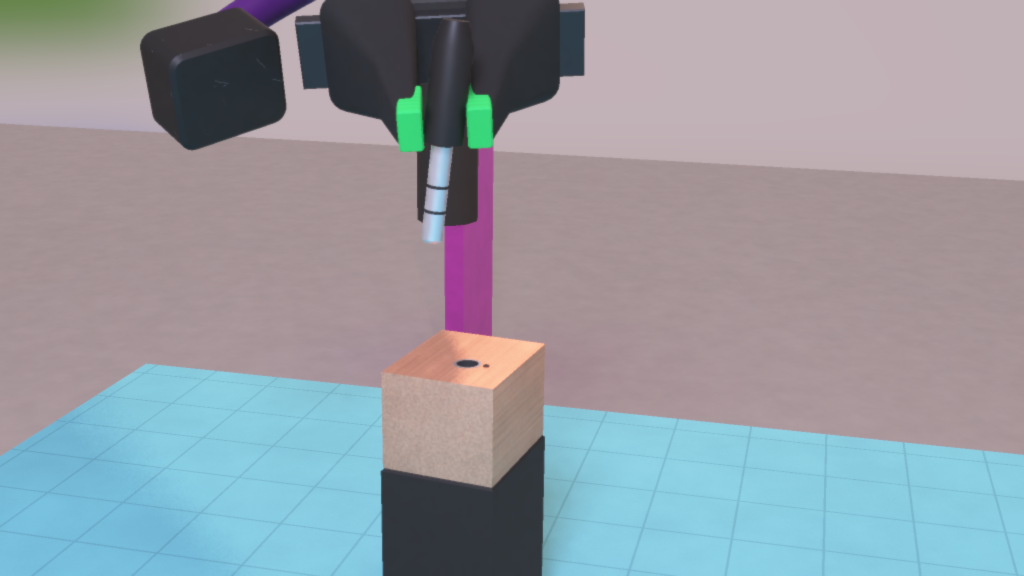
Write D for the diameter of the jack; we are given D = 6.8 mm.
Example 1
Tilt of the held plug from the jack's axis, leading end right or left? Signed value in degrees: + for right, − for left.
-6
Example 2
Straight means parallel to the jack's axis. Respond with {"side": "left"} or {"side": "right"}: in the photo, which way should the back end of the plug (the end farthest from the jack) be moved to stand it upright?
{"side": "left"}
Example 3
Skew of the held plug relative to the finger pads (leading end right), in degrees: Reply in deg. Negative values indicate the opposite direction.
-10
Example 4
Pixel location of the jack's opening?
[467, 363]
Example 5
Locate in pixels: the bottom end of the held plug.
[431, 241]
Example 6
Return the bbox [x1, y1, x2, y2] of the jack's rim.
[456, 360, 478, 367]
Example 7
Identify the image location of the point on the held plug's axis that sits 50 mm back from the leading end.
[450, 73]
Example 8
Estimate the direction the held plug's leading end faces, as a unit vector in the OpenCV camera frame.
[-0.12, 0.96, 0.27]
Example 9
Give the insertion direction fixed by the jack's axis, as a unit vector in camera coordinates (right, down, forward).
[-0.01, 0.96, 0.28]
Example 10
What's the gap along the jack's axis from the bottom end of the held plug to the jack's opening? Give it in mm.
38.5 mm
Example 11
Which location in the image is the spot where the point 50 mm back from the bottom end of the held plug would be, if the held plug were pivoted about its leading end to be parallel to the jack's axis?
[430, 72]
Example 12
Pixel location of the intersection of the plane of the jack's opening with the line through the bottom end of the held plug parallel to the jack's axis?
[432, 363]
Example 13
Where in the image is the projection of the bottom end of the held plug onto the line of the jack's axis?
[468, 241]
